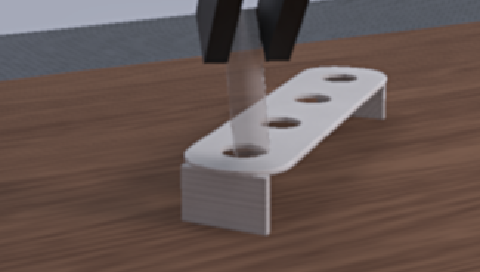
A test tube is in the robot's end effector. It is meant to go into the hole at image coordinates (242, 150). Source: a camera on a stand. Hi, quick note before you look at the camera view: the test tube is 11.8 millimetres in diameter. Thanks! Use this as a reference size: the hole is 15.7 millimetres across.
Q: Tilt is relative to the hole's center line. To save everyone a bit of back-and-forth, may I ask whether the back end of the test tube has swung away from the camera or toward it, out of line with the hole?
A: Away

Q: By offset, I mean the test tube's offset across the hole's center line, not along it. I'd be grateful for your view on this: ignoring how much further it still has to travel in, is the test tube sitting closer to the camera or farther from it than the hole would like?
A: closer

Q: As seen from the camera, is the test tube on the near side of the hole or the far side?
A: near

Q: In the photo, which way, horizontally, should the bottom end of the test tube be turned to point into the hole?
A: Left

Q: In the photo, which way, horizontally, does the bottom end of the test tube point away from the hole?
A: Right

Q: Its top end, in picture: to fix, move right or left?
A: right

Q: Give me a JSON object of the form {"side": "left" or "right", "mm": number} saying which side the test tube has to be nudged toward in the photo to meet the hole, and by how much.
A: {"side": "left", "mm": 3.1}
